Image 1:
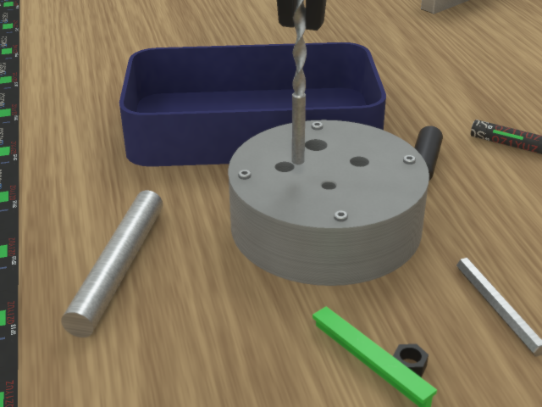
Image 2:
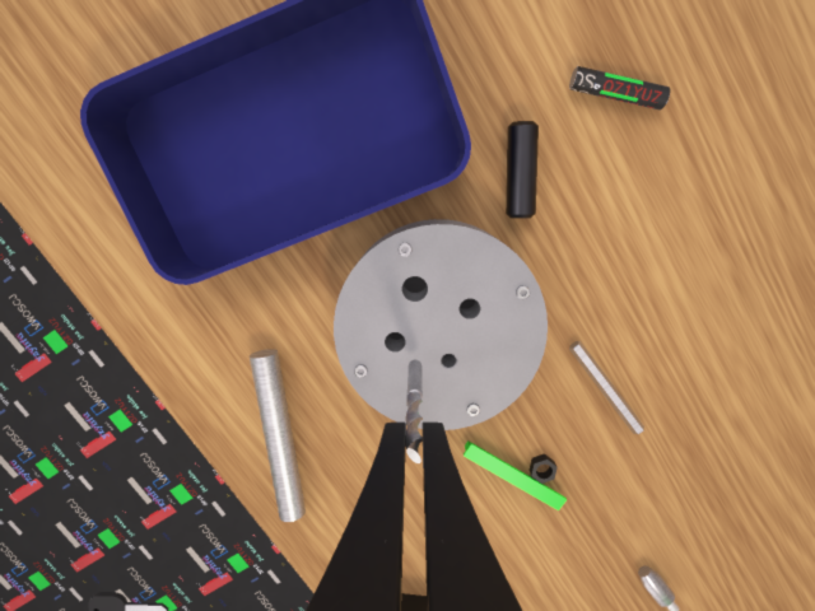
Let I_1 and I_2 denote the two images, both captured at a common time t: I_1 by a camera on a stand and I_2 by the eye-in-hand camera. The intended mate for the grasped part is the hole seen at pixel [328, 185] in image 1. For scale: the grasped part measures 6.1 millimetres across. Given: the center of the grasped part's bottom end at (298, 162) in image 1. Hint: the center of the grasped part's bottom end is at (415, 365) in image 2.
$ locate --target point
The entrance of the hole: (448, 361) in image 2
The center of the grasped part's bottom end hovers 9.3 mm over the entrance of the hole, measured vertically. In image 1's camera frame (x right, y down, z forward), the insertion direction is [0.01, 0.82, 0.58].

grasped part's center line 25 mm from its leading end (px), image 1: (298, 115)
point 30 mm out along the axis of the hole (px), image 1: (331, 129)
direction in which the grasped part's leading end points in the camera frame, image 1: [0.01, 0.82, 0.58]
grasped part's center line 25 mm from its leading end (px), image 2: (414, 386)
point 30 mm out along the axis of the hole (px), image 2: (453, 384)
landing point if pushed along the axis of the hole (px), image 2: (415, 358)
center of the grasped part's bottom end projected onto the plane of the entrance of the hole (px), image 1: (297, 178)

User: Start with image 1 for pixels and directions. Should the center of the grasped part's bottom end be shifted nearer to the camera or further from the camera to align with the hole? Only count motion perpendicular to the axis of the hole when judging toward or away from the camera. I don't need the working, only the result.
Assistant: nearer

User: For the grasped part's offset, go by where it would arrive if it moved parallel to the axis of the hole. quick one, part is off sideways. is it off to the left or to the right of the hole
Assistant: to the left

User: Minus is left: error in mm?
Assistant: -14.9 mm

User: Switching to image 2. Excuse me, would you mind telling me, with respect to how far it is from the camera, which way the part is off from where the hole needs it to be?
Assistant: Too near the camera

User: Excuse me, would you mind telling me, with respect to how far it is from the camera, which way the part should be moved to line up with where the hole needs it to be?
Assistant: Farther from the camera
